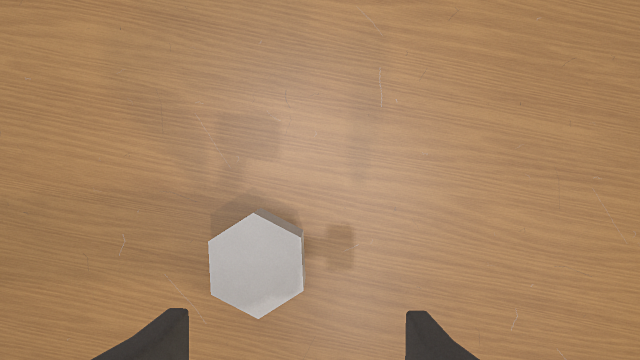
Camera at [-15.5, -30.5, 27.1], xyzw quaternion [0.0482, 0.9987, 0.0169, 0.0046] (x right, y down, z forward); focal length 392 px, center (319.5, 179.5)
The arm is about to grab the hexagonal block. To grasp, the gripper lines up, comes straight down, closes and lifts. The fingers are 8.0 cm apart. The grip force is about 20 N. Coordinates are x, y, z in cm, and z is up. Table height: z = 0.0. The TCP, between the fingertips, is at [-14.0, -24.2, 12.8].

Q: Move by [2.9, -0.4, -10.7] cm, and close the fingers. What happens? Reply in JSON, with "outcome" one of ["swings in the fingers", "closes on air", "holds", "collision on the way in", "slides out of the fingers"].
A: {"outcome": "holds"}
